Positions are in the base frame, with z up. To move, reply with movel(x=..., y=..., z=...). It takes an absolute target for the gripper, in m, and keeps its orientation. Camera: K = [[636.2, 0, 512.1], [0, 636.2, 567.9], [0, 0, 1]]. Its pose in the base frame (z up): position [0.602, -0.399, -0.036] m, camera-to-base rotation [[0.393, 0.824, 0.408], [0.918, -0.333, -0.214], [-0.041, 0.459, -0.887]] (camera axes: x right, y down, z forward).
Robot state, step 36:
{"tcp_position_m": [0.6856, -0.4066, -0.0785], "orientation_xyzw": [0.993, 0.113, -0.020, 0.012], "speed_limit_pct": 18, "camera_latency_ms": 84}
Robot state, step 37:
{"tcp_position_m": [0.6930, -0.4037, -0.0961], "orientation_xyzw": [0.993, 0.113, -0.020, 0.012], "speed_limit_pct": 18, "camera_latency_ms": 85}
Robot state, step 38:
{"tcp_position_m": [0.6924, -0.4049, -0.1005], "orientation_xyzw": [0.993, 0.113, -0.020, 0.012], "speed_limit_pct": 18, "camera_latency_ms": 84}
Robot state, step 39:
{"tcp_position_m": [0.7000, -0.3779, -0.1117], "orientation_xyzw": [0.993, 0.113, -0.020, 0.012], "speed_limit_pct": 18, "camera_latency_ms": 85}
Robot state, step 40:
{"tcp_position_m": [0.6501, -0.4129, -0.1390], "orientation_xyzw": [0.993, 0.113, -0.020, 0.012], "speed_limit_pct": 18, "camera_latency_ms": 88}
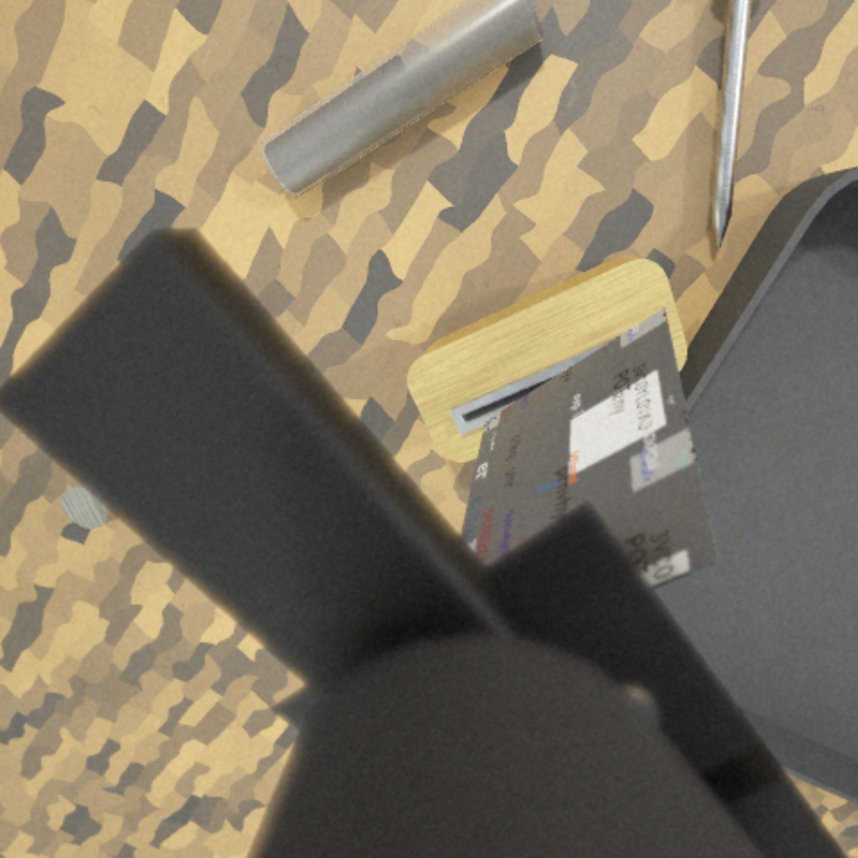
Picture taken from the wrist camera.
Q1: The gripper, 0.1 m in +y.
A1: movel(x=0.6501, y=-0.3129, z=-0.1390)
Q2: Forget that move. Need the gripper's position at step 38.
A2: [0.6924, -0.4049, -0.1005]
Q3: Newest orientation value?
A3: [0.993, 0.113, -0.020, 0.012]
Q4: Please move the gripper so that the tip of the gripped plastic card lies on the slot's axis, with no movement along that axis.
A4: movel(x=0.6542, y=-0.4188, z=-0.1390)
